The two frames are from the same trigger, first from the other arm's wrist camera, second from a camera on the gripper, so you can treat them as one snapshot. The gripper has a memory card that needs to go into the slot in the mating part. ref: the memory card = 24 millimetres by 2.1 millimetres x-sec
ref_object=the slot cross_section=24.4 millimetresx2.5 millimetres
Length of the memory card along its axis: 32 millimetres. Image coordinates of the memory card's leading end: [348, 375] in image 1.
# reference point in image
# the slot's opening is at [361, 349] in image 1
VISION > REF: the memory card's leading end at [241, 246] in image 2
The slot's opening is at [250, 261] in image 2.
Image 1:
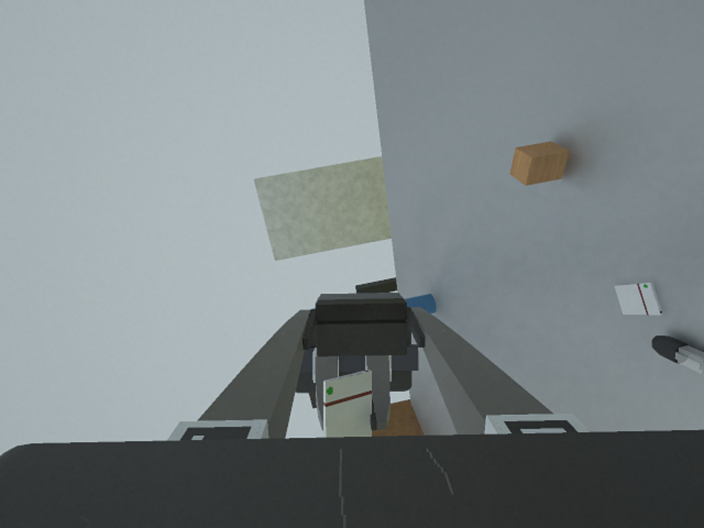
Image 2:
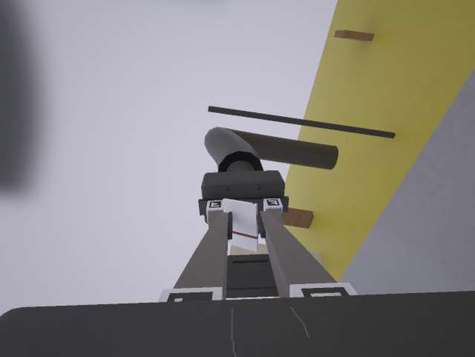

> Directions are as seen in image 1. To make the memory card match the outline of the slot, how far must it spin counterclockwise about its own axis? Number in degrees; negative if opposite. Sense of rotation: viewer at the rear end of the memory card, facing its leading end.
32

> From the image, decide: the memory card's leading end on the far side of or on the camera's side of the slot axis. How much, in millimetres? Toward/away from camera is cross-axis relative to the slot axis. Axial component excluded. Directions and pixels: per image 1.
Camera's side, 0.3 mm

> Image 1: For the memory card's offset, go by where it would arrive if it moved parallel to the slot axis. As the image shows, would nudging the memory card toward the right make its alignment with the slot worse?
No

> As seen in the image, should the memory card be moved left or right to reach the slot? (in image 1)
Right

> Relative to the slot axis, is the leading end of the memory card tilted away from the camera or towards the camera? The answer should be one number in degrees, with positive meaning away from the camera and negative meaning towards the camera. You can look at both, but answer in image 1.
3

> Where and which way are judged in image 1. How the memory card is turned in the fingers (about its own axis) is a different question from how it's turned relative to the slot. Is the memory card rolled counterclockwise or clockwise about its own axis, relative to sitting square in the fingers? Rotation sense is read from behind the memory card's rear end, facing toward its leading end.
Clockwise

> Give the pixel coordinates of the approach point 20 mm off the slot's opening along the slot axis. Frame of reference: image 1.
[361, 392]

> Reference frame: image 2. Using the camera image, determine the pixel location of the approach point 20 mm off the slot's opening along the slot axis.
[250, 235]

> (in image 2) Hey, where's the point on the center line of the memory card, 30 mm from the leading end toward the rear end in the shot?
[239, 204]

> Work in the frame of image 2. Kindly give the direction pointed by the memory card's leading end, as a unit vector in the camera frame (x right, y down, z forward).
[0.05, 0.97, 0.25]

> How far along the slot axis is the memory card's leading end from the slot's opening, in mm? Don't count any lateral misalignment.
11.7 mm

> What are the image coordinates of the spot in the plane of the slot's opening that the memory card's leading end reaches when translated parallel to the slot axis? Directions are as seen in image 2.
[241, 261]

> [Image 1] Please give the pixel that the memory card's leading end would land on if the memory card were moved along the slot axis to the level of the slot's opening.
[347, 349]

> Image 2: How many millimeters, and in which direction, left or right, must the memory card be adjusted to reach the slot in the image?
5.9 mm, right

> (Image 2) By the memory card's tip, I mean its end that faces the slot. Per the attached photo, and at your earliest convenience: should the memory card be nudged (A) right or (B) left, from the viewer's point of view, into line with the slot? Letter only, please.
A
